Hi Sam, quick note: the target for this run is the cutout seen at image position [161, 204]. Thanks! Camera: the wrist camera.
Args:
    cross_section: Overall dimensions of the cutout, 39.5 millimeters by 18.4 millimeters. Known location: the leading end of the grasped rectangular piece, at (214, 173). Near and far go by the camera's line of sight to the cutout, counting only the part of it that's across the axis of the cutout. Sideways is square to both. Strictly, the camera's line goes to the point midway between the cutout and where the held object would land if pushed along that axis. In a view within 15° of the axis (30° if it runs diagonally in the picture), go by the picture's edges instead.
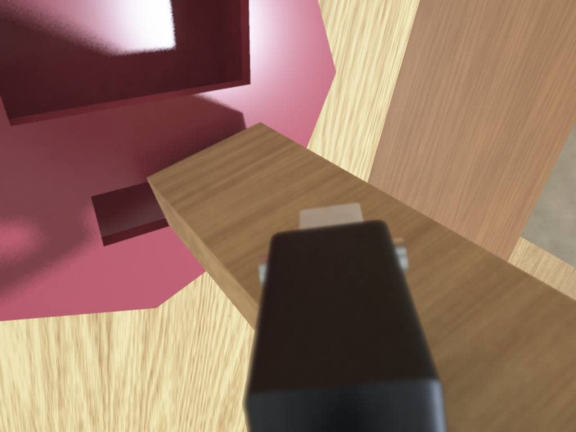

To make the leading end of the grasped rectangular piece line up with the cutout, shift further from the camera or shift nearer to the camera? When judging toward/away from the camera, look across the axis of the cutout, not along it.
Further
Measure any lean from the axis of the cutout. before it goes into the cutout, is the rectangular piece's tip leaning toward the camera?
no
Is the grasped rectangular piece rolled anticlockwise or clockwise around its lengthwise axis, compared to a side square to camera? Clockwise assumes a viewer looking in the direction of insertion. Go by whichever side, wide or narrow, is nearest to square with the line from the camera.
Clockwise
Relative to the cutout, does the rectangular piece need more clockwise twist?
Yes.
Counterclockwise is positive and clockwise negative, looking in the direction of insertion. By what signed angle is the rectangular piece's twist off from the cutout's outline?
+13°
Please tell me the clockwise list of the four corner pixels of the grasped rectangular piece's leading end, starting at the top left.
(146, 177), (260, 121), (272, 169), (168, 225)
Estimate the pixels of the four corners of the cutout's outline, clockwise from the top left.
(90, 196), (215, 164), (218, 210), (103, 246)
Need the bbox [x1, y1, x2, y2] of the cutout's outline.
[90, 164, 218, 246]
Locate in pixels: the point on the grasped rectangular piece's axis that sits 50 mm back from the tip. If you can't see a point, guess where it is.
(307, 251)
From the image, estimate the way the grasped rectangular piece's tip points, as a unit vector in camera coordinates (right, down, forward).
[-0.55, -0.43, 0.71]
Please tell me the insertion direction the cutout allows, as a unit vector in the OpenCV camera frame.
[-0.55, -0.48, 0.69]
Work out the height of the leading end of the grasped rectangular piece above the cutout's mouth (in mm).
7 mm
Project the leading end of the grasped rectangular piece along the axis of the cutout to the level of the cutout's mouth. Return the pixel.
(205, 163)
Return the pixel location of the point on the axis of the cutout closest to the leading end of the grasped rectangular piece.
(169, 215)
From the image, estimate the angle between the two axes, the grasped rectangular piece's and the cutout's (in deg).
3°
